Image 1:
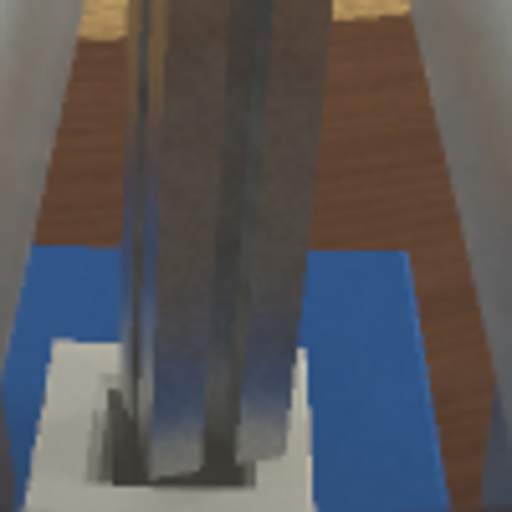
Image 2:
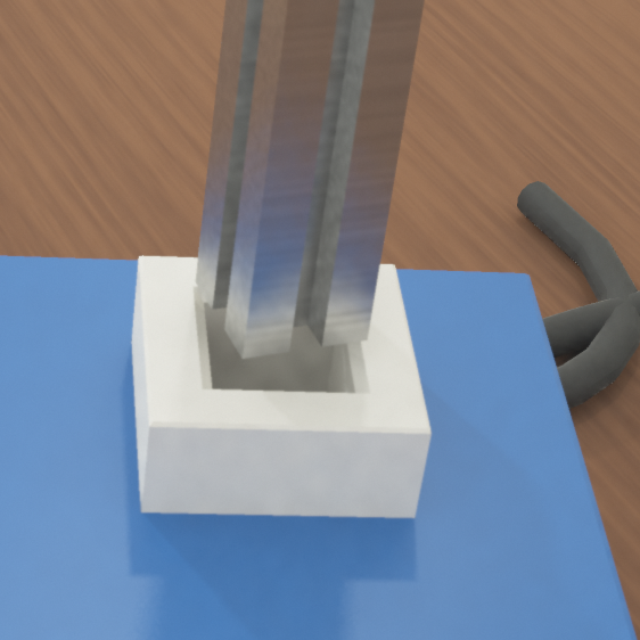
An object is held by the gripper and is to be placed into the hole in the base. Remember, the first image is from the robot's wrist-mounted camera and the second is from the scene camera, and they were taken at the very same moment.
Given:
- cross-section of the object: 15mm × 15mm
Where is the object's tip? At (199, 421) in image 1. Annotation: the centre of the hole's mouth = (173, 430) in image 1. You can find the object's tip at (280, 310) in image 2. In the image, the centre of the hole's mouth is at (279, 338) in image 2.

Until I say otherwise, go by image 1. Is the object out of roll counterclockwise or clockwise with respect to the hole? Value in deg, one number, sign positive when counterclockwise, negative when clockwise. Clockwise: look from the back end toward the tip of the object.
17
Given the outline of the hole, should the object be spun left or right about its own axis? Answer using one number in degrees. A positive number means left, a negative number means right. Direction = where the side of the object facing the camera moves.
17
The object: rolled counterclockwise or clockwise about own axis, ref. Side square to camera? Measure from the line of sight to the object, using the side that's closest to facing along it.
Counterclockwise
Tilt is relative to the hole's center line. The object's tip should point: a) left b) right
b
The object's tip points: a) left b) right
a
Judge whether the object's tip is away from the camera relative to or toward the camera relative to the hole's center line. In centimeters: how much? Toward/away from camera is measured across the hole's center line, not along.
Toward, 0.03 cm
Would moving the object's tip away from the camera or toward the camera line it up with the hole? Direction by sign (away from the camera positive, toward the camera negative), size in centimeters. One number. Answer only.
0.03
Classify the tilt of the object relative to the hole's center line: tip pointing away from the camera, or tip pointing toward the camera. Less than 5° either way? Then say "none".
none
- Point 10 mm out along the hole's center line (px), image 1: (173, 368)
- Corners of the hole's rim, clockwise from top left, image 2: (204, 293), (341, 297), (357, 385), (213, 381)
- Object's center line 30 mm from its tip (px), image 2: (312, 77)
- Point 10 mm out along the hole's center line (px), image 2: (289, 267)
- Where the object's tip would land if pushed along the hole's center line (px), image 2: (278, 322)
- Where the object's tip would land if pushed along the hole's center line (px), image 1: (199, 431)
